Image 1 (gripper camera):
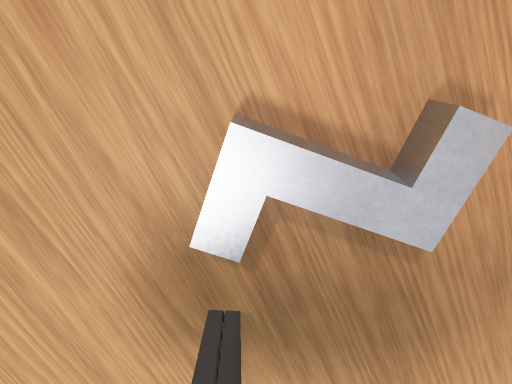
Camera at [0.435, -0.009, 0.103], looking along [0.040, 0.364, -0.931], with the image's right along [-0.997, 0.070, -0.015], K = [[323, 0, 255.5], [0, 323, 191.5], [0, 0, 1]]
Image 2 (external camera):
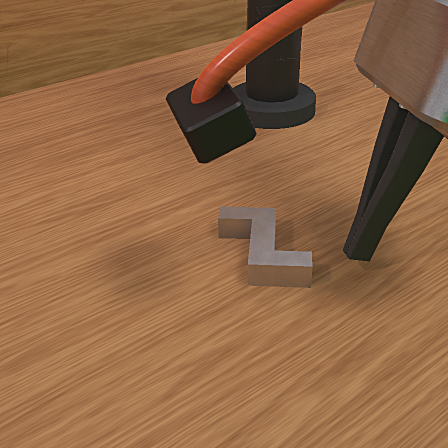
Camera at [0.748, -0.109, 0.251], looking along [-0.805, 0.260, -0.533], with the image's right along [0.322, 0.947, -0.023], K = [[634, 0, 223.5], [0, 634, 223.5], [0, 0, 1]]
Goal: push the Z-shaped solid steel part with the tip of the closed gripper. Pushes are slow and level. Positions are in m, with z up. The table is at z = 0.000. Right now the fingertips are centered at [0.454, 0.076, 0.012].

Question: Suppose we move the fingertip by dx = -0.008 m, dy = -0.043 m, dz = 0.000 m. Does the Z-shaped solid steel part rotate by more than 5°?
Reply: Yes.

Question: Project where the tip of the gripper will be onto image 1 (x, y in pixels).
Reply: [236, 213]

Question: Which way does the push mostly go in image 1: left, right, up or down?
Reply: up

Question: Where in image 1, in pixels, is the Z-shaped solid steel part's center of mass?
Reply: [332, 181]

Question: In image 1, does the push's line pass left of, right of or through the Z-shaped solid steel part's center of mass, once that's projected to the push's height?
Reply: Left of it

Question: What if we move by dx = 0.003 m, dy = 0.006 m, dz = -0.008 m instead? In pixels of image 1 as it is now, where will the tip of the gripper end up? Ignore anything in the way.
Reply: [219, 320]
